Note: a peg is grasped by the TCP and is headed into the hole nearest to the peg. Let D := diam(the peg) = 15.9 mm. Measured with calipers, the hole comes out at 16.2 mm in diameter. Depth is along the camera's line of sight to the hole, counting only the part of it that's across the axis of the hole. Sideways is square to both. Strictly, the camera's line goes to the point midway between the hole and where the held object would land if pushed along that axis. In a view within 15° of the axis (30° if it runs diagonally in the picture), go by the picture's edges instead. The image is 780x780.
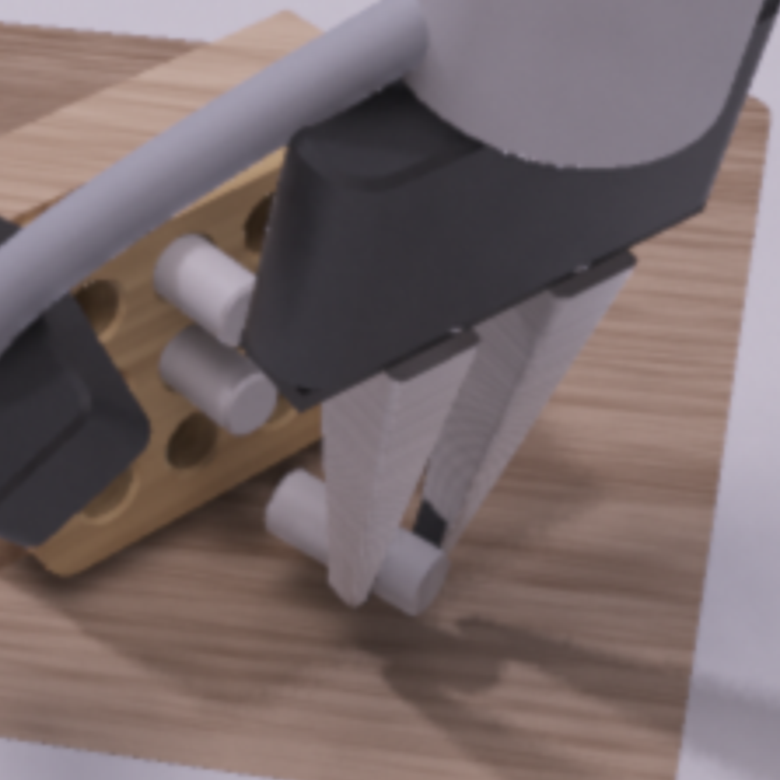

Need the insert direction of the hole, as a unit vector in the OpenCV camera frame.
[-0.63, -0.39, 0.67]
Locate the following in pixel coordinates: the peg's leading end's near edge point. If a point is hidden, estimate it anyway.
x=275, y=491
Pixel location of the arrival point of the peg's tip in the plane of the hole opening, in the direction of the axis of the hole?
x=206, y=437
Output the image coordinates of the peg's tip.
x=281, y=498
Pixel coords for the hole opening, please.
x=196, y=442
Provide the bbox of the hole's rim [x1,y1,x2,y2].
[168, 412, 222, 472]
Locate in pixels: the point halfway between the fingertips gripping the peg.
x=388, y=572
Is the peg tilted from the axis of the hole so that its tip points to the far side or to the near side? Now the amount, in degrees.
Near side, 19.4°
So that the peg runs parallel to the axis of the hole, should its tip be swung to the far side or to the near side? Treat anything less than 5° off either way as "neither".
Far side
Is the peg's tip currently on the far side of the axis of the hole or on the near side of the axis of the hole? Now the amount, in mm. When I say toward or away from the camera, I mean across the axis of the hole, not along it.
Far side, 2.0 mm
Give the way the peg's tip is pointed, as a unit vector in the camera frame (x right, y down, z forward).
[-0.83, -0.42, 0.37]
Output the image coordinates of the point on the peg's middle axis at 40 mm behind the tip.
x=428, y=583
